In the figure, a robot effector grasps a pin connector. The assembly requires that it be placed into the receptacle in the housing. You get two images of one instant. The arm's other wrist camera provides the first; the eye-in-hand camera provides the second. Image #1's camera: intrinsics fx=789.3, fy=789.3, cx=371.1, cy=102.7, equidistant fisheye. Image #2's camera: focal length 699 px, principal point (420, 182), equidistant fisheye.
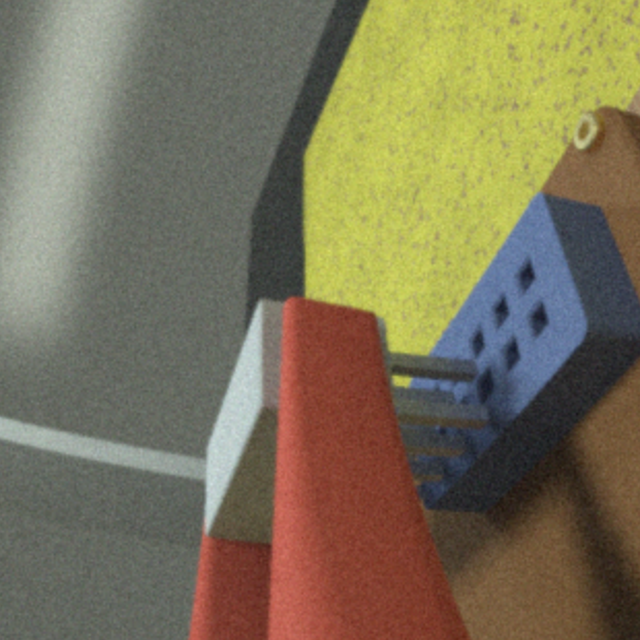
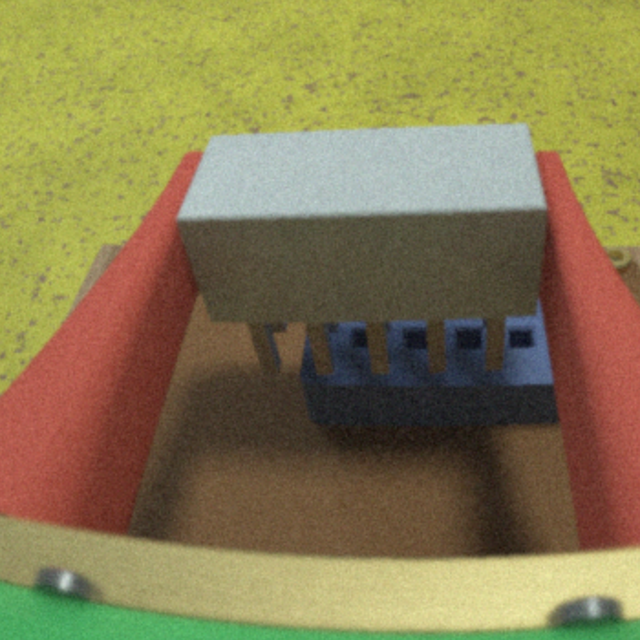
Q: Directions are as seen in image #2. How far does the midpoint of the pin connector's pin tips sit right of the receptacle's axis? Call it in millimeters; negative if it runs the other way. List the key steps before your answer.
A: Leading end at (382, 345), receptacle at (468, 318)
Gap along the axis ≈ 2.7 mm
Pushed straight in, it lands at (383, 357)
Its miss has a component of 85.8 px left
Scale that way ≈ 6.53 px/mm
Offset = 85.8 / 6.53 = 13.1 mm
So: -13.1
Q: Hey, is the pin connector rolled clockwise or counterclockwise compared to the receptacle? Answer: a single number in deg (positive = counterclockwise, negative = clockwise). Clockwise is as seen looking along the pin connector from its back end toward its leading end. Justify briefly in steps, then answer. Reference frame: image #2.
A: Across its leading end, its midline runs from (268, 346) to (499, 342)
Matched to the receptacle, that would run from (268, 345) to (499, 343)
So it's rolled about 1° counterclockwise
So: 1
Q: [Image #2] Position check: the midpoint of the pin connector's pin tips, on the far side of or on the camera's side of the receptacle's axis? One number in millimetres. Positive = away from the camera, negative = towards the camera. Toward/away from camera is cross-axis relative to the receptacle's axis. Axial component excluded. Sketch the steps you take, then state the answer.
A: Image #2: leading end at (382, 345), receptacle at (468, 318)
Image #1: leading end at (436, 450), receptacle at (480, 364)
Let g be the gap along the axis, d the offset away from image #2's camera, and s the offset to the right in image #2
s ≈ -13.1 mm
In image #2 it looks -4.8 mm out along the axis: 0.68 g + 0.73 d + 0.06 s = -4.8
In image #1 it looks 14.4 mm across the axis (down is positive): -0.77 d - 0.63 s = 14.4
Solving: g = 2.7 mm, d = -8.0 mm
So: -8.0
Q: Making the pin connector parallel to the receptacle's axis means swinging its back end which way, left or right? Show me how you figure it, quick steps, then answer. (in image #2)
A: Leading end at (382, 345)
30 mm back along its center line: (362, 182)
If it were straight, that would be at (371, 179)
The difference has a component of 8.3 px left
At about 8.39 px/mm, that's 8.3 / 8.39 = 1.0 mm
Its back end leans asin(1.0 / 30) = 2° that way, so its leading end points right
So: right
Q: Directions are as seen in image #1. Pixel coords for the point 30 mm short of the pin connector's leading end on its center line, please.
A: (244, 432)
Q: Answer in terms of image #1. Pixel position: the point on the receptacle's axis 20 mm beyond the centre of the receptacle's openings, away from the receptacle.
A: (355, 346)
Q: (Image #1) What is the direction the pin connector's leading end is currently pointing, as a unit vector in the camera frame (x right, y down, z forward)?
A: [0.94, 0.21, 0.26]
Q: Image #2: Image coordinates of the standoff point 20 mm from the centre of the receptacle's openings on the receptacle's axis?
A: (474, 220)
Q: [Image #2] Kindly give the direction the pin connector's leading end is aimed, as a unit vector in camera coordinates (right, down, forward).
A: [0.04, 0.80, 0.60]
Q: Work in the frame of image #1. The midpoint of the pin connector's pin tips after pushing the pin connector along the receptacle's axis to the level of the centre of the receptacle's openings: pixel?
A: (451, 451)
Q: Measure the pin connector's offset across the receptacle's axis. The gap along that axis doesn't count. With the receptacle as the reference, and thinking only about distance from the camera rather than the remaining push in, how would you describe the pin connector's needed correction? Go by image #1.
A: Closer to the camera
